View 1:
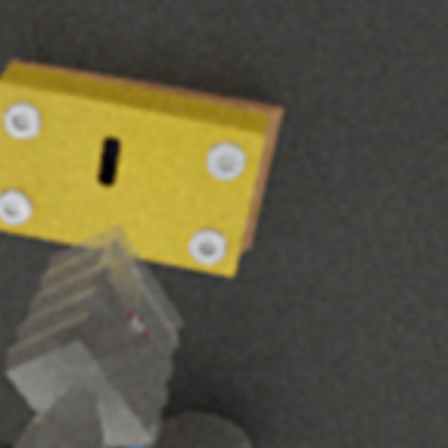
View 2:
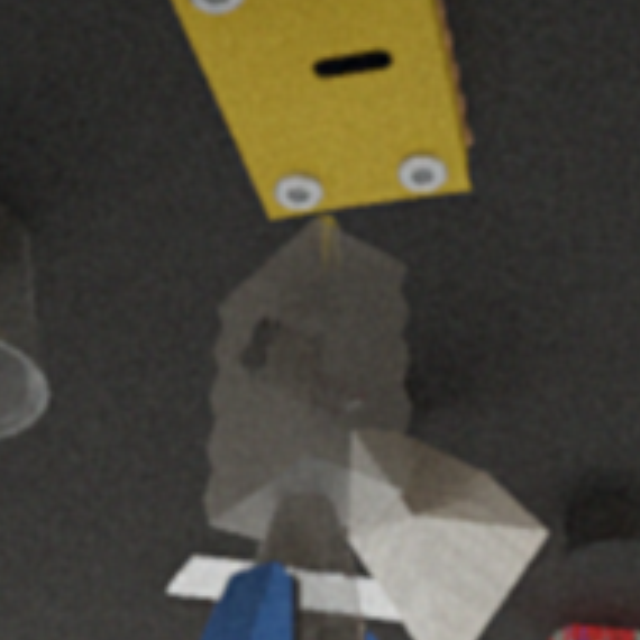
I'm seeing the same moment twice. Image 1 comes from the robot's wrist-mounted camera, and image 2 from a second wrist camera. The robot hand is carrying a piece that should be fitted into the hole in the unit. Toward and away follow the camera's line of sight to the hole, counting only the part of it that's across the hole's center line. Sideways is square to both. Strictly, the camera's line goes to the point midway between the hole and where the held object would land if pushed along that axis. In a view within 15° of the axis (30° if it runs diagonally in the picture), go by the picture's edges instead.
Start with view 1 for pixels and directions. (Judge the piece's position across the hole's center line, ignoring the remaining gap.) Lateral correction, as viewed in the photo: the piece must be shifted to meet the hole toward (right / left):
Left

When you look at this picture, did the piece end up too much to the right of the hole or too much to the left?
right

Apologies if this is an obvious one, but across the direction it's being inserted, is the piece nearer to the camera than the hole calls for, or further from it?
further

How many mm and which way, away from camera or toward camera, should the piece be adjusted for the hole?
4.7 mm toward the camera.

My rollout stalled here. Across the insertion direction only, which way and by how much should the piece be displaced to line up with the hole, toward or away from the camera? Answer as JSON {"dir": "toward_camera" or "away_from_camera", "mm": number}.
{"dir": "toward_camera", "mm": 4.7}

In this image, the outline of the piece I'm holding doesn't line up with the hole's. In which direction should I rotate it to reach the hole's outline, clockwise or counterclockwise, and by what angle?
Clockwise, 39°.

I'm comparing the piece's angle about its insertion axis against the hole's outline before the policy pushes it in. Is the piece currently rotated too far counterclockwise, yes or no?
Yes.

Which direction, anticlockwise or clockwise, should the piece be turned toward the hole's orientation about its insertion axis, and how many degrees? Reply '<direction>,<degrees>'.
clockwise,39
